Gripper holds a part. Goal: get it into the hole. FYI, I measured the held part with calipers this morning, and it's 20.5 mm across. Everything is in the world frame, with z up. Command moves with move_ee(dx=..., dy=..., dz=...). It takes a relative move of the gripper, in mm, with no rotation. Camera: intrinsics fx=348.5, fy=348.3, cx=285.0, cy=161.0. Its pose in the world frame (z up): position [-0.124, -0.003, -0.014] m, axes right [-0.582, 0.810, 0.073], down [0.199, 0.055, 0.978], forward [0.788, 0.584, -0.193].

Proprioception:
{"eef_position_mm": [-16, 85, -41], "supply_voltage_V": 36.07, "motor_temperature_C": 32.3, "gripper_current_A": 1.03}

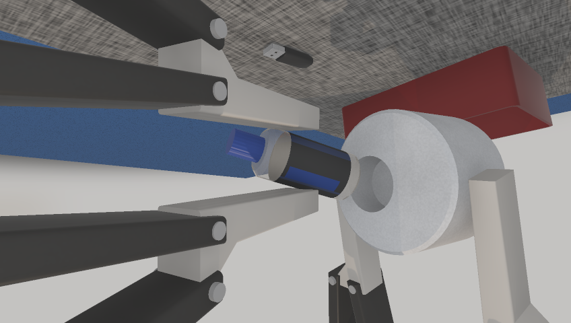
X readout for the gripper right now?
-16 mm
